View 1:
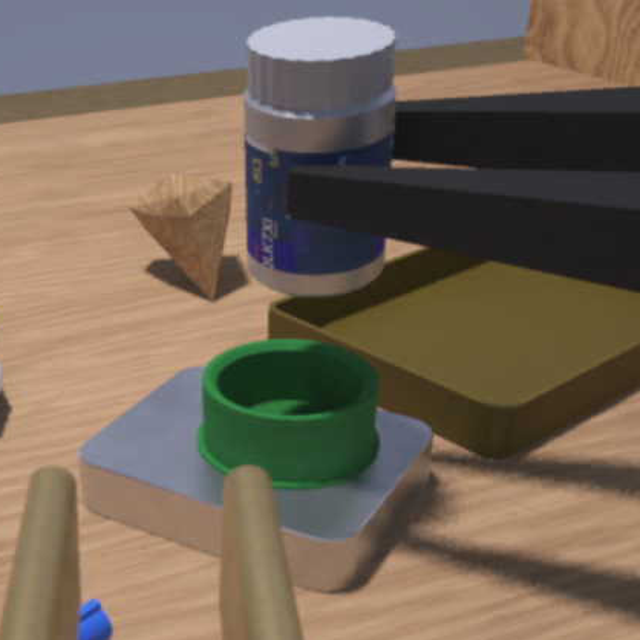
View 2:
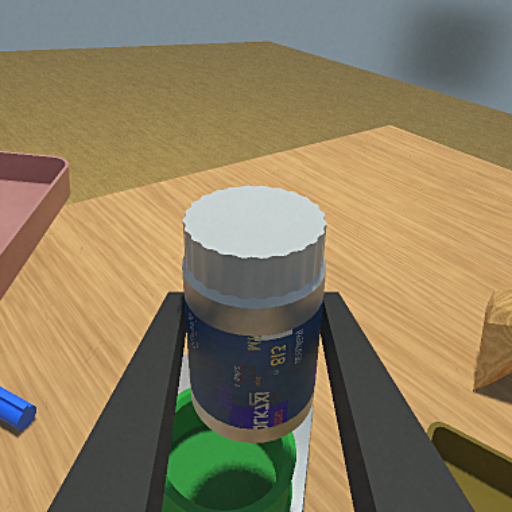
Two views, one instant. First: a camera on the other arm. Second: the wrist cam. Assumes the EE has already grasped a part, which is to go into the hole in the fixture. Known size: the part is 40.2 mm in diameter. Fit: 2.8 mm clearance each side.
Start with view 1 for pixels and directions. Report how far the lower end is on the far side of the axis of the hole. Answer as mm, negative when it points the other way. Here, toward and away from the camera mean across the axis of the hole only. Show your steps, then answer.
View 1: lower end at (314, 267), hole at (289, 376)
View 2: lower end at (252, 390), hole at (223, 441)
Let g be the gap along the axis, d the offset away from view 1's camera, and s the offset to the right in view 1
s ≈ 5.9 mm
In view 1 it looks 32.6 mm out along the axis: 0.89 g + 0.46 d = 32.6
In view 2 it looks 7.0 mm across the axis (right is positive): 0.95 d + 0.3 s = 7.0
Solving: g = 33.8 mm, d = 5.5 mm
Answer: +5.5
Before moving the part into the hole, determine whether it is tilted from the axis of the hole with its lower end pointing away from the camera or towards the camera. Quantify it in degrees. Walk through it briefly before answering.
Lower end at (314, 267)
50 mm back along its center line: (318, 100)
If it were straight, that would be at (324, 94)
The difference has a component of 4.6 px towards the camera
At about 0.85 px/mm, that's 4.6 / 0.85 = 5.4 mm
Its tail end leans asin(5.4 / 50) = 6° that way, so its lower end points away from the camera
Answer: Away, 6°
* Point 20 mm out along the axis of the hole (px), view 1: (292, 317)
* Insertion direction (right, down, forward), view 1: [0.03, 0.85, 0.53]
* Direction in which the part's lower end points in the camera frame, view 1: [0.08, 0.79, 0.61]
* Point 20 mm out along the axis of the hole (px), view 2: (228, 405)
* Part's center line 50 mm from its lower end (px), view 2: (253, 266)
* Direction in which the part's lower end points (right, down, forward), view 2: [0.00, 0.89, 0.45]
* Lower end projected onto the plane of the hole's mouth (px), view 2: (241, 455)
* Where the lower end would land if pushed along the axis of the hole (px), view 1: (309, 369)
